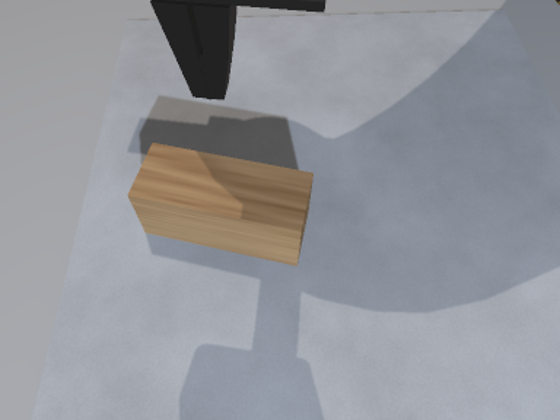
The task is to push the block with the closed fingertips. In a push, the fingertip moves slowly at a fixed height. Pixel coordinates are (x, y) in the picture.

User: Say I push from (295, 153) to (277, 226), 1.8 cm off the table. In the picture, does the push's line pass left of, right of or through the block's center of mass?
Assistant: Right of it

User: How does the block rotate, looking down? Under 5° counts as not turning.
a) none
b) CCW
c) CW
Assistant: c
